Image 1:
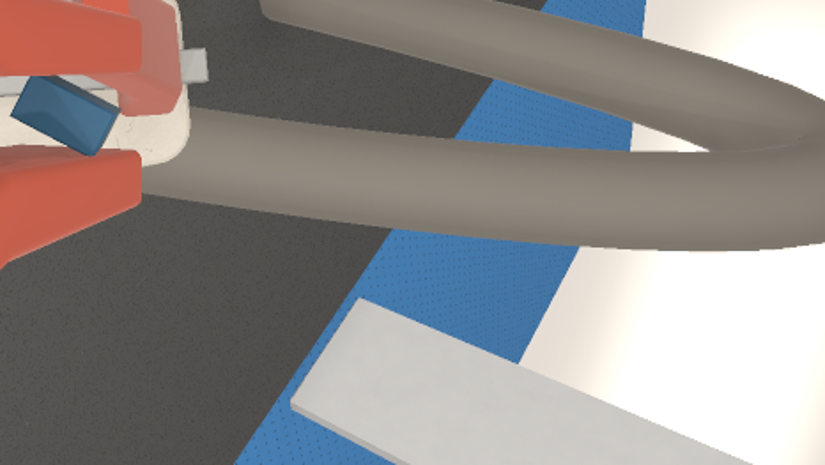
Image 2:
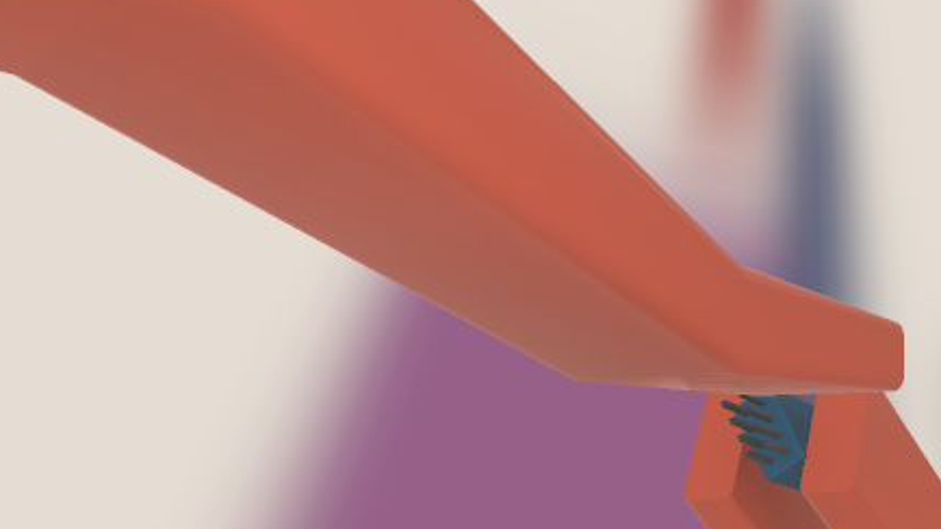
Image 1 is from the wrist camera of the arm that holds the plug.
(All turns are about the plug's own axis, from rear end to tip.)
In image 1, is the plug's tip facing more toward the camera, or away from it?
away
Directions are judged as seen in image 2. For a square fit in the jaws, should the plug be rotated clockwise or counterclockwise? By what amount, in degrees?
clockwise, 27°
